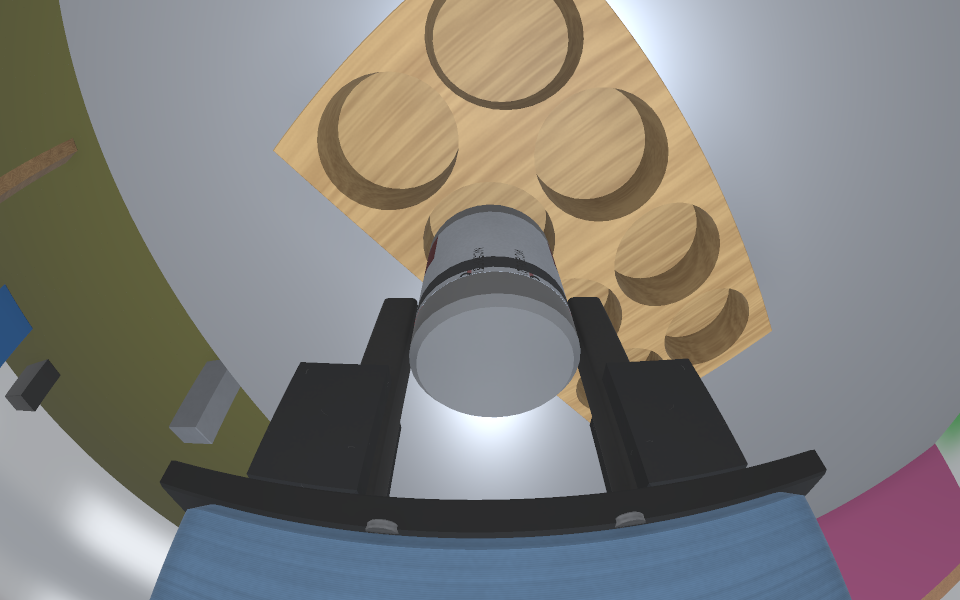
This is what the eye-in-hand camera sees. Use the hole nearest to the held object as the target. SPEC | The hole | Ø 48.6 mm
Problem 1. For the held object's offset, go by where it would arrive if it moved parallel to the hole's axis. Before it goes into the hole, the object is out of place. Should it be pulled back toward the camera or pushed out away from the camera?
Pulled back
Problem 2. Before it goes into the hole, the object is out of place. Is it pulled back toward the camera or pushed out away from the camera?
Pushed out
